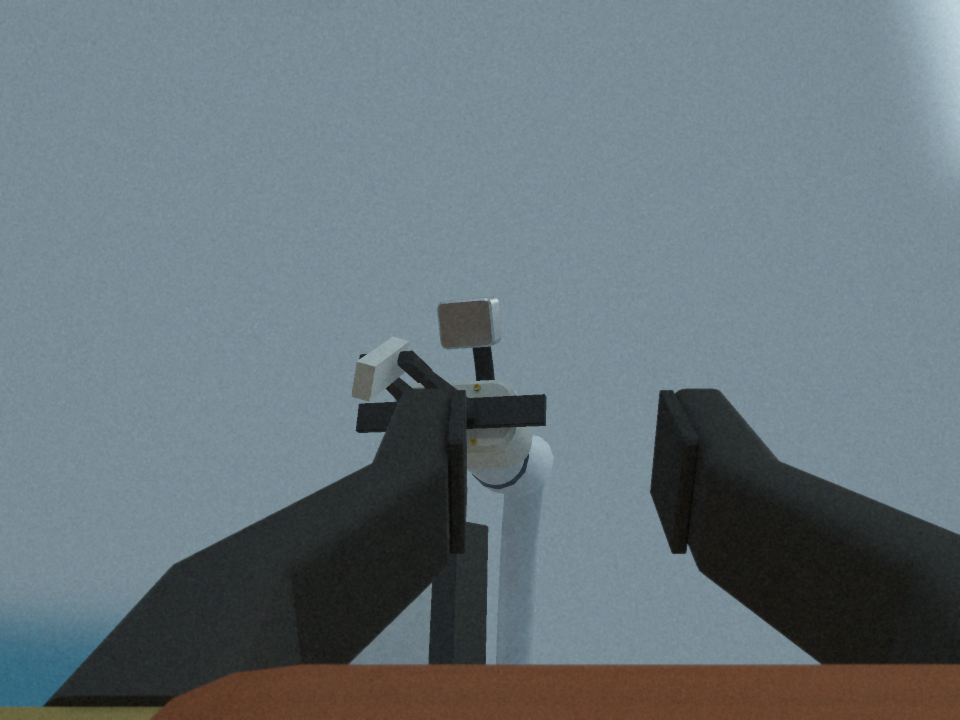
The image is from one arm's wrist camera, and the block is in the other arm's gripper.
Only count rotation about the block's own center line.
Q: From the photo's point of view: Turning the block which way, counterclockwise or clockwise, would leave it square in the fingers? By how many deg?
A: Counterclockwise, 20°
